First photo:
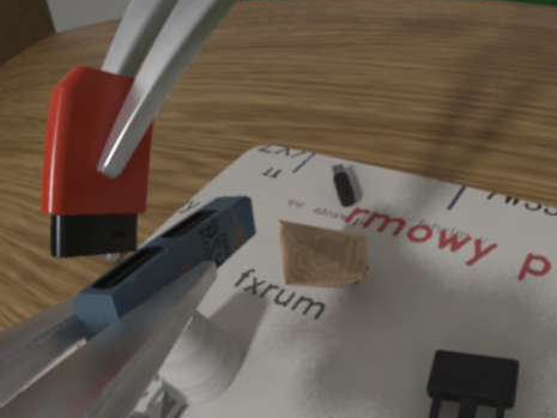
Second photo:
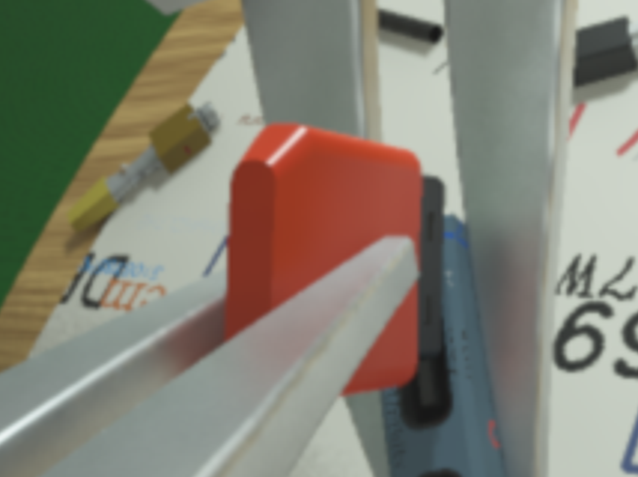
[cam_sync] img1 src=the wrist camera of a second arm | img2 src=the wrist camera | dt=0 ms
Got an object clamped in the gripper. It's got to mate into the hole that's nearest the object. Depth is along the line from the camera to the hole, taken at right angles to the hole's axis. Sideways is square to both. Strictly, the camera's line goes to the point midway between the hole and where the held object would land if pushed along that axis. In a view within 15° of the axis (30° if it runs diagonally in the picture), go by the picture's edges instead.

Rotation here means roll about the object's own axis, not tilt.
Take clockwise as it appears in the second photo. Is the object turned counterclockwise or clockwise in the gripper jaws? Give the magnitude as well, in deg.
2° clockwise

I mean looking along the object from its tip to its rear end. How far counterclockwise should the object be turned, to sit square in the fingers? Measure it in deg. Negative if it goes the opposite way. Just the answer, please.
-2
